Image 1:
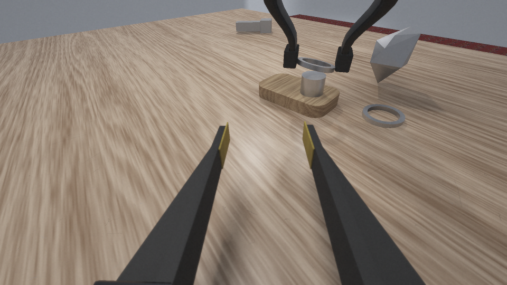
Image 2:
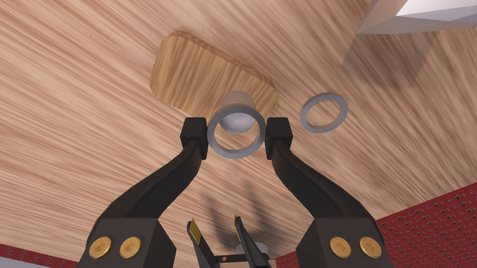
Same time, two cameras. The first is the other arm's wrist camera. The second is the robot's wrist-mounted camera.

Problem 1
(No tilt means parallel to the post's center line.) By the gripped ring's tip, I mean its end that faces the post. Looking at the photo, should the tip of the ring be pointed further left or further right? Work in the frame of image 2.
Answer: It should be pointed further right.

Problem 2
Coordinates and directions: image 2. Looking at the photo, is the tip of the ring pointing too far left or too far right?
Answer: It's pointing too far left.

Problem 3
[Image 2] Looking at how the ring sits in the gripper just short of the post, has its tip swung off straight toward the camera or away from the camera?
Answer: Its tip has swung 10° away from the camera.

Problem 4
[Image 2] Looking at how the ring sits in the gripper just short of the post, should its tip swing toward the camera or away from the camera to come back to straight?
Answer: Its tip should swing 10° toward the camera.

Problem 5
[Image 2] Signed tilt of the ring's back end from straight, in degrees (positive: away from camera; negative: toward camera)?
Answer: -10°

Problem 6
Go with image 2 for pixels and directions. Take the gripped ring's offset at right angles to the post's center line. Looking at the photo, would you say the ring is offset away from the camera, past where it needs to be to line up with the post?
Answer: Yes

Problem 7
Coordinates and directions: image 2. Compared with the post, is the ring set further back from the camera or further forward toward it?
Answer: Further back

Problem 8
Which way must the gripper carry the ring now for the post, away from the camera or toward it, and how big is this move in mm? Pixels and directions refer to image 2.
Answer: Toward the camera, 2 mm.
